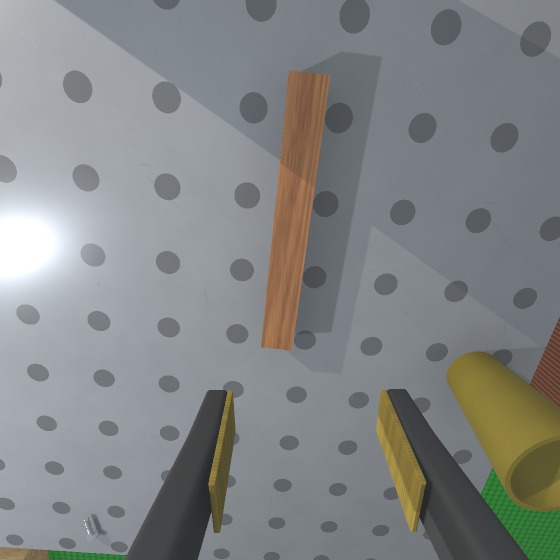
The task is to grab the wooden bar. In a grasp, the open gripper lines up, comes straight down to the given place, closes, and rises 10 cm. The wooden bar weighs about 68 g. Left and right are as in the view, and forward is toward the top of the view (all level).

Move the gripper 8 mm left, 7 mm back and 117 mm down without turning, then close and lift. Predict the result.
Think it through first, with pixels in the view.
Open fingertips: [243, 301] and [321, 301]
Their height above the table: 32 mm
Way in: clear.
Between the pads: nothing. They close 8 mm short of it.
Answer: The fingers miss it, and close on air.

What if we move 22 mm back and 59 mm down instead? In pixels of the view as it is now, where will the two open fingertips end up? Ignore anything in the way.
[248, 367] and [346, 367]

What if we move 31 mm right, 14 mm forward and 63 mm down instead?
[304, 307] and [407, 307]

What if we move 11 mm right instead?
[263, 410] and [407, 410]

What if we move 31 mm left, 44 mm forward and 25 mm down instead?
[160, 283] and [296, 282]

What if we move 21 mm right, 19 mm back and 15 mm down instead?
[286, 420] and [410, 419]

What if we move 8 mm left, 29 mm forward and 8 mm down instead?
[212, 335] and [358, 334]

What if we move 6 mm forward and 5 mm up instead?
[231, 407] and [383, 406]

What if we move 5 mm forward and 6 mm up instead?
[231, 411] and [383, 410]
